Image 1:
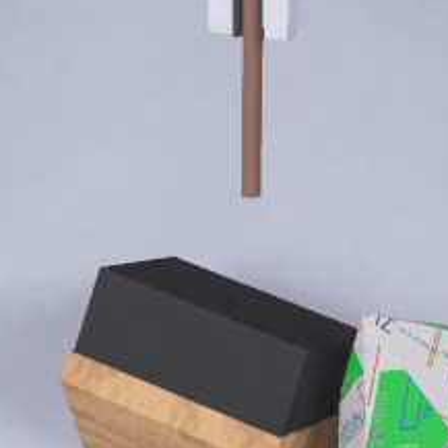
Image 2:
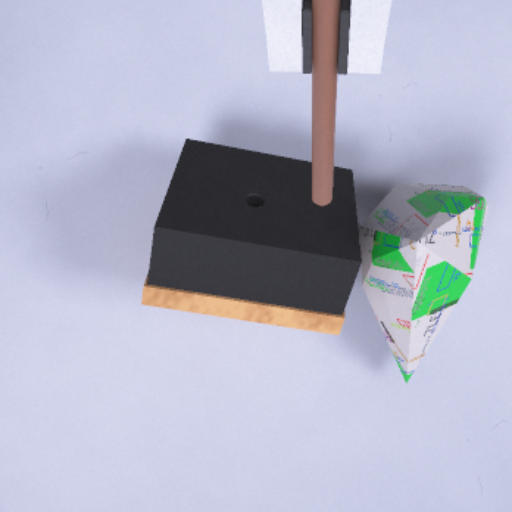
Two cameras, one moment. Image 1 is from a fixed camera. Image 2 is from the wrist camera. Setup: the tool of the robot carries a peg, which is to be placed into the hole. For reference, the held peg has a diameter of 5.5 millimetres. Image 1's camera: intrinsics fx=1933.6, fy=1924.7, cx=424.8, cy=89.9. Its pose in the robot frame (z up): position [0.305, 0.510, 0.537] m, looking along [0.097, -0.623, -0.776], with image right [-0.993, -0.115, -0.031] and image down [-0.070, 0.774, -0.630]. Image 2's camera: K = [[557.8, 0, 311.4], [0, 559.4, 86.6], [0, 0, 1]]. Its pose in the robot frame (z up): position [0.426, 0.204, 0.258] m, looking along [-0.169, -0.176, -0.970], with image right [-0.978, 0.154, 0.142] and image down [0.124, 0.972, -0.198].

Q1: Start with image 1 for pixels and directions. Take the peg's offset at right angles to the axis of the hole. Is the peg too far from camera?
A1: No

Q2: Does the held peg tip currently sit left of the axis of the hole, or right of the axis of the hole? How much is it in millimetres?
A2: 0.7 mm left

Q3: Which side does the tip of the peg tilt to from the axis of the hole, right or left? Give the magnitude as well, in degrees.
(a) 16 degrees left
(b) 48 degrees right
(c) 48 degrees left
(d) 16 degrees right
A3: d

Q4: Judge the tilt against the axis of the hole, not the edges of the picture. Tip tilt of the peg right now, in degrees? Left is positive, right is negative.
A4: -16°

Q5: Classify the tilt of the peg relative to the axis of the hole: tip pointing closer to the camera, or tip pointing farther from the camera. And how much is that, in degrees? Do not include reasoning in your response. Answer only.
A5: 8 degrees farther

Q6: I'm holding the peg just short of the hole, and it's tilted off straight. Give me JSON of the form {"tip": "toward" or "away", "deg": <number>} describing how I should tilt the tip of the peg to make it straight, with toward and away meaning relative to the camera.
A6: {"tip": "toward", "deg": 8}
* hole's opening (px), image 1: (221, 297)
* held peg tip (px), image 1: (251, 195)
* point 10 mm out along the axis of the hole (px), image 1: (231, 266)
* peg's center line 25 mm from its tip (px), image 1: (251, 107)
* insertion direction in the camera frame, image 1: [-0.31, 0.95, 0.08]
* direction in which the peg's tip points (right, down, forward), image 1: [-0.03, 0.97, 0.23]
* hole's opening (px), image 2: (255, 200)
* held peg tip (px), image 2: (322, 197)
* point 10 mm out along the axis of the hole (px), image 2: (260, 178)
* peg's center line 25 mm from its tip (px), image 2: (323, 131)
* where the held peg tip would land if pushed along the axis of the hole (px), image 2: (291, 298)
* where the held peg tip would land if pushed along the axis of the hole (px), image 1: (208, 328)

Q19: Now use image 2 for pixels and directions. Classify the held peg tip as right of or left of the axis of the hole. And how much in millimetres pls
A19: 19.6 mm right

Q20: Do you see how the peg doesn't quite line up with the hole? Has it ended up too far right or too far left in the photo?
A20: It's ended up too far right.
